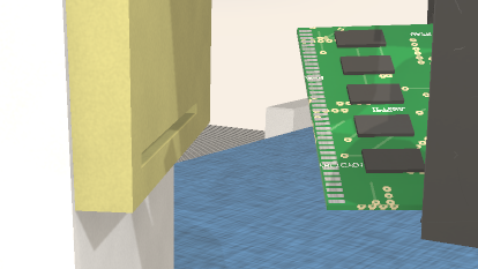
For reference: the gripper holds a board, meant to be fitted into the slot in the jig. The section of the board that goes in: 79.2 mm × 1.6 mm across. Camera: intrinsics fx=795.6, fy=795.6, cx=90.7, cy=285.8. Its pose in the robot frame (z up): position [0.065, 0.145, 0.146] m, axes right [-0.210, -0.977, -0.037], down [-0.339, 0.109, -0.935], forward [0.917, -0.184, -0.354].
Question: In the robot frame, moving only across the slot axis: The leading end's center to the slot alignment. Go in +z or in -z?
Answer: -z
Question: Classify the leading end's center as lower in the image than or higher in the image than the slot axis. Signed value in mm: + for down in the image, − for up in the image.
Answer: -6.1
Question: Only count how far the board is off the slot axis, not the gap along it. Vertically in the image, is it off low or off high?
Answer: High
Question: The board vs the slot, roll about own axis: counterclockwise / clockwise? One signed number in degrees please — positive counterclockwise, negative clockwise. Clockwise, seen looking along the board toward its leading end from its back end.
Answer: 26
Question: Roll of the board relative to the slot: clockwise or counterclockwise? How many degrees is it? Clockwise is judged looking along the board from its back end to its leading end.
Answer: counterclockwise, 26°
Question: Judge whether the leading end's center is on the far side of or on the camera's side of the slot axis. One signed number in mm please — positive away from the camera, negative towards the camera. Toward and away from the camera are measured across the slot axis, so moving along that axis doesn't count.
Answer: -0.8
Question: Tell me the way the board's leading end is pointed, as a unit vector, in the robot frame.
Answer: [0.32, 0.95, 0.00]
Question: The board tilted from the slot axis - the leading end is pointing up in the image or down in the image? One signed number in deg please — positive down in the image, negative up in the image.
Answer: 1
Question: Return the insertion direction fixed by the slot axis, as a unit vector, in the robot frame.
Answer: [0.47, 0.88, 0.00]
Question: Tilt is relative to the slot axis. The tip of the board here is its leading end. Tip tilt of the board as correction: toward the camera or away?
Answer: As correction, the tip should be tilted 9° away from the camera.
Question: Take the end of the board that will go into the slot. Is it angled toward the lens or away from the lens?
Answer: Toward the lens
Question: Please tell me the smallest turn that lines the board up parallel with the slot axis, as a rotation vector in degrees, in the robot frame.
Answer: [0, 0, -9]
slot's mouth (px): (173, 129)
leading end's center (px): (309, 107)
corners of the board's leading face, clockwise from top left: (297, 30), (326, 199), (325, 205), (297, 35)
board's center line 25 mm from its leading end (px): (410, 105)
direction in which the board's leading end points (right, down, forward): [-0.99, -0.01, 0.12]
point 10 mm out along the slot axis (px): (210, 130)
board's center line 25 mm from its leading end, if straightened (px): (412, 107)
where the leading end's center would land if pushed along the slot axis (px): (173, 107)
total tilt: 9°
